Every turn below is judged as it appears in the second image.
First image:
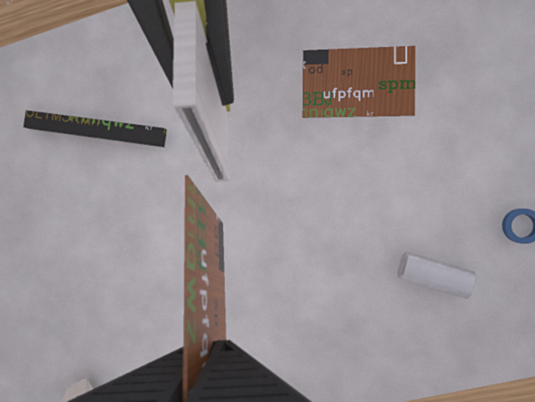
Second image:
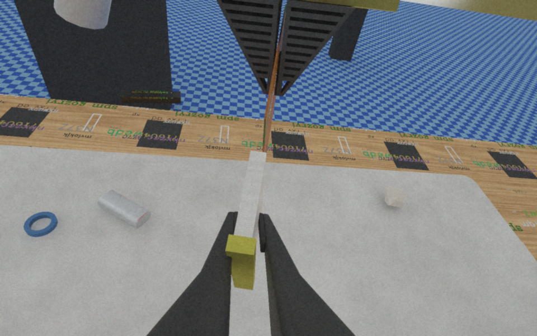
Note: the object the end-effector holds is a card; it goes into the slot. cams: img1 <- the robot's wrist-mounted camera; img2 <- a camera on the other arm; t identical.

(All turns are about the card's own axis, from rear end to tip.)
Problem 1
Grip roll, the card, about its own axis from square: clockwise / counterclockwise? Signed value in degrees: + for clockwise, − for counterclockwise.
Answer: 0
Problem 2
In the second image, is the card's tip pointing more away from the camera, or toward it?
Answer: Toward
